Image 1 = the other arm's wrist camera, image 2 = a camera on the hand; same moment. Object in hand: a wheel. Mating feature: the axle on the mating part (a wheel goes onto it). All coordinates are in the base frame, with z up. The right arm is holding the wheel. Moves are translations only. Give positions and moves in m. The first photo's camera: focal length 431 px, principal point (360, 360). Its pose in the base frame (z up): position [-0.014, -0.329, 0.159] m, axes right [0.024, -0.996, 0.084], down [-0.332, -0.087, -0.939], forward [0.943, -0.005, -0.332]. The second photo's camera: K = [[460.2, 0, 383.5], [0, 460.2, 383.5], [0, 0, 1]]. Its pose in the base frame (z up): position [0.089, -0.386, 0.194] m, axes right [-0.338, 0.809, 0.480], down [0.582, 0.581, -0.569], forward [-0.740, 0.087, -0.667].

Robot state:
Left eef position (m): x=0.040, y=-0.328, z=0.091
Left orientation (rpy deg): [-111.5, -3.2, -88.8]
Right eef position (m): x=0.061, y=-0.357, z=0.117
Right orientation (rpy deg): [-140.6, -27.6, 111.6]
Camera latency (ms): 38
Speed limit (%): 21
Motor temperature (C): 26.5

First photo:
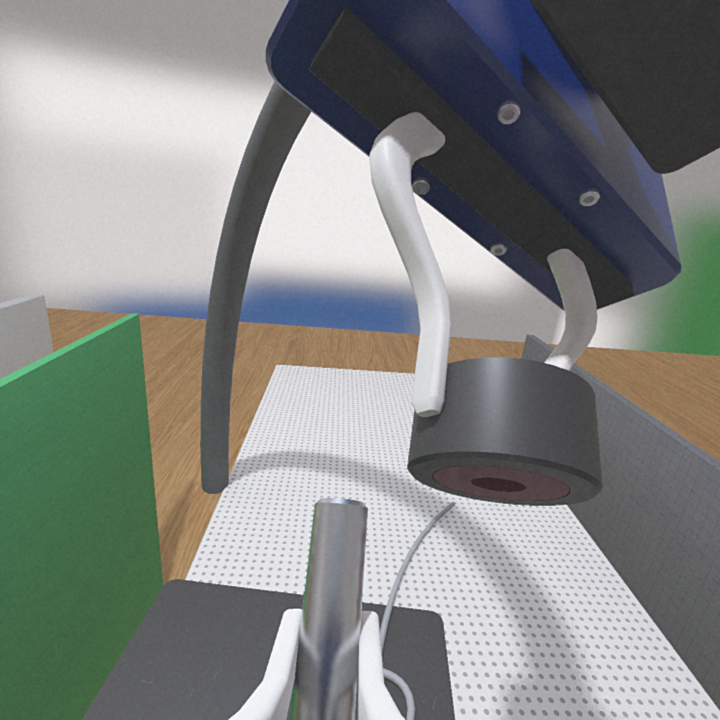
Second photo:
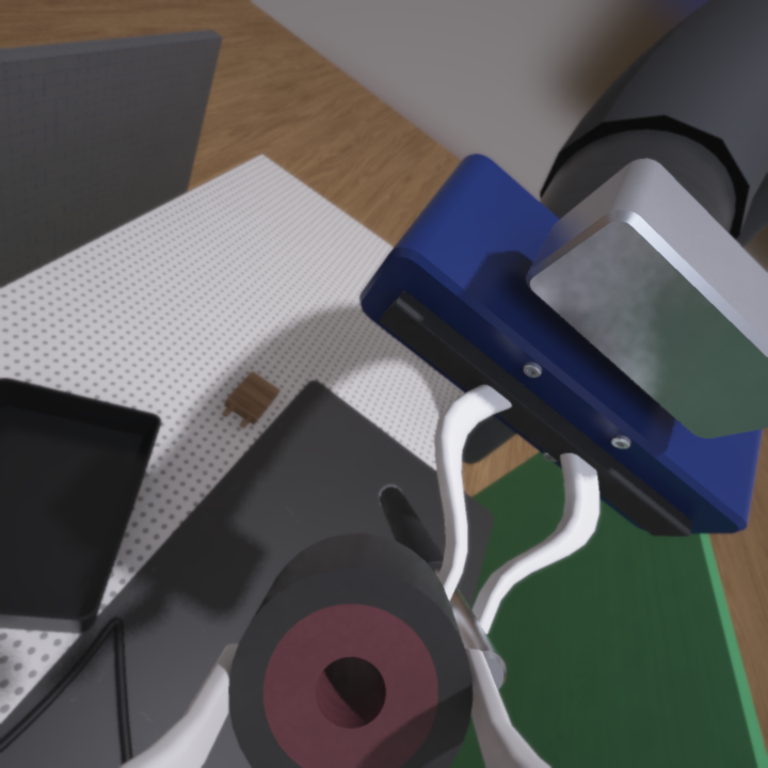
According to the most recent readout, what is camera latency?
38 ms
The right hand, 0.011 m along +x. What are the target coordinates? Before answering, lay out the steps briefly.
Now at x=0.061, y=-0.357, z=0.117
Move by x=0.011, y=0.000, z=0.000
x: 0.061 + 0.011 = 0.072
y: -0.357 + 0.000 = -0.357
z: 0.117 + 0.000 = 0.117
Final answer: x=0.072, y=-0.357, z=0.117
